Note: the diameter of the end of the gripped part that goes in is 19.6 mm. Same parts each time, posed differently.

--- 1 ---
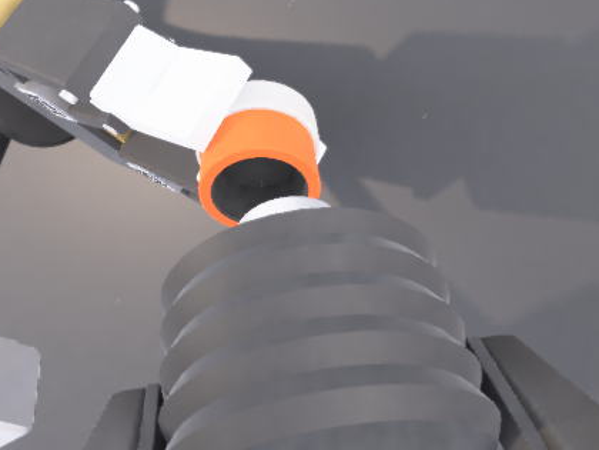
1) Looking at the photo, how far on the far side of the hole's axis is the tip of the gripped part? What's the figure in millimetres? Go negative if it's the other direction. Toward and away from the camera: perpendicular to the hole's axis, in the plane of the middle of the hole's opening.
-16.1
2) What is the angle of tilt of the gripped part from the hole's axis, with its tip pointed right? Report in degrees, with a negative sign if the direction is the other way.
-5
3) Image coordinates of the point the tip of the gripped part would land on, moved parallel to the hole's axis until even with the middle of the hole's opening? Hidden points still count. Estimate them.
x=279, y=139

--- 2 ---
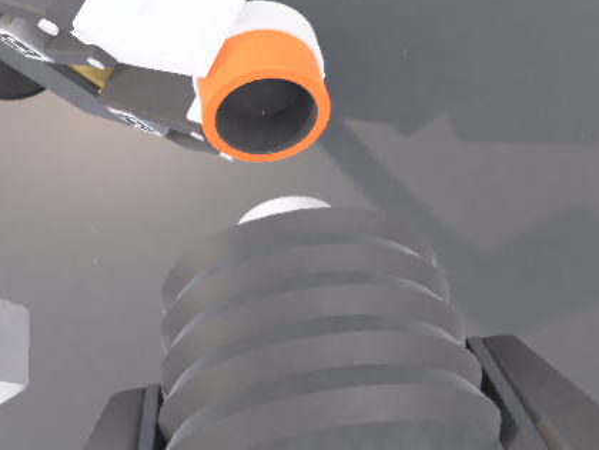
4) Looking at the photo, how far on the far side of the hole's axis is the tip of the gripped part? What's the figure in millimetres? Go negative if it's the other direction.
0.0
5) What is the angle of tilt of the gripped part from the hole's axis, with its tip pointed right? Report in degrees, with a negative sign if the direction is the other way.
0
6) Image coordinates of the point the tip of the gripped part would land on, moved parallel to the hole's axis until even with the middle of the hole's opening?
x=266, y=118

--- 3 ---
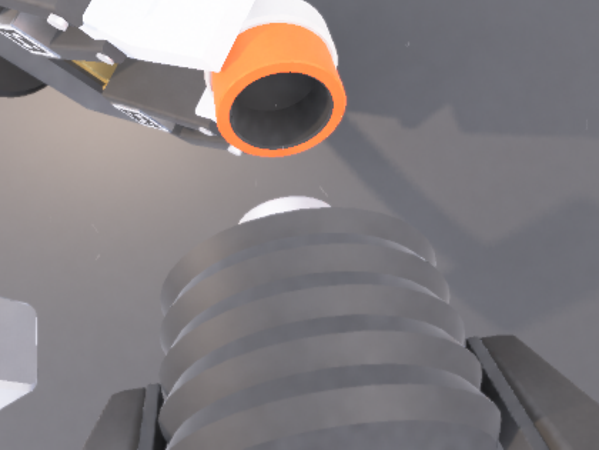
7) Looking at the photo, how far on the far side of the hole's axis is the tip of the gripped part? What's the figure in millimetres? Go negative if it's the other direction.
+1.0
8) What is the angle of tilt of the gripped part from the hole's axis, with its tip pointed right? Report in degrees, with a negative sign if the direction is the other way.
+1
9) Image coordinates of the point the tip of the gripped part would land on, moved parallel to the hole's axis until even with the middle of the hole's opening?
x=265, y=120

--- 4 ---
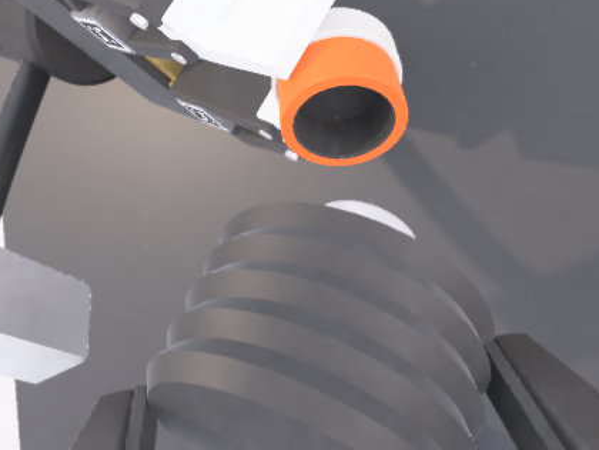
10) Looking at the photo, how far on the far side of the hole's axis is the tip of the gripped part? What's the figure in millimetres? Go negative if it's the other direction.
-3.3
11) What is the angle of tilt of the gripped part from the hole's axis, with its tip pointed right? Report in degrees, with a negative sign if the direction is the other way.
+23
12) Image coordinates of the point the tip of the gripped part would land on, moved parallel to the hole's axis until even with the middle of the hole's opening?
x=342, y=113

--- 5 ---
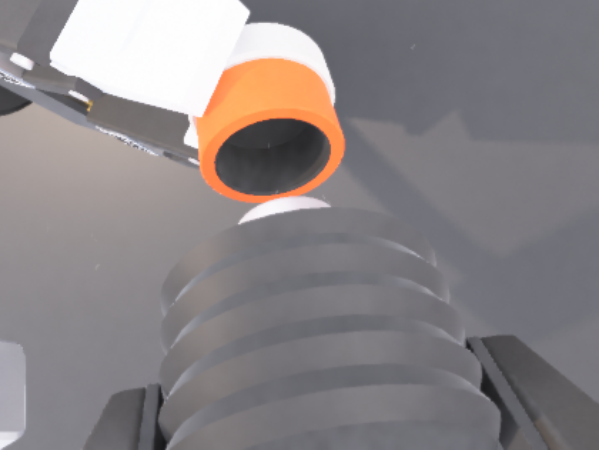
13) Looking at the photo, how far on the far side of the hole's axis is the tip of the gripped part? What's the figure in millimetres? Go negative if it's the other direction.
+3.2
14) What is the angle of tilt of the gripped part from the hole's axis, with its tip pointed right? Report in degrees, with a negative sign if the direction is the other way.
+1
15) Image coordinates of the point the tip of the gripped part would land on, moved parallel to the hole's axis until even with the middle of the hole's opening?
x=274, y=169

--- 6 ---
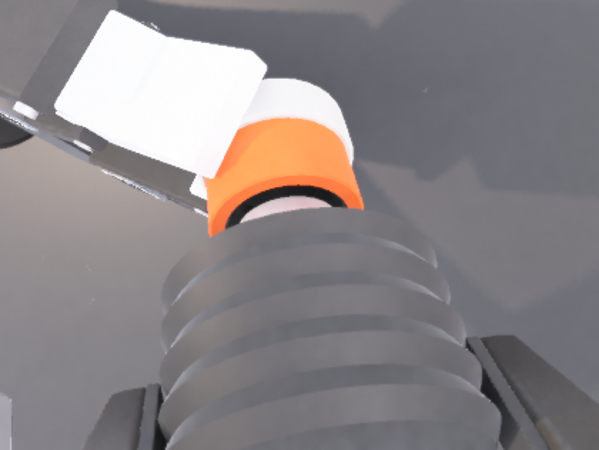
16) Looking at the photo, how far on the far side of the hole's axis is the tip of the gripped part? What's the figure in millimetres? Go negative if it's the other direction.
-0.3
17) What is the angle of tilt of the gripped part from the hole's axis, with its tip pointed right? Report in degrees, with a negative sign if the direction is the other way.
0
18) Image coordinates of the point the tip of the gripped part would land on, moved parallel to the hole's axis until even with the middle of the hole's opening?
x=287, y=225
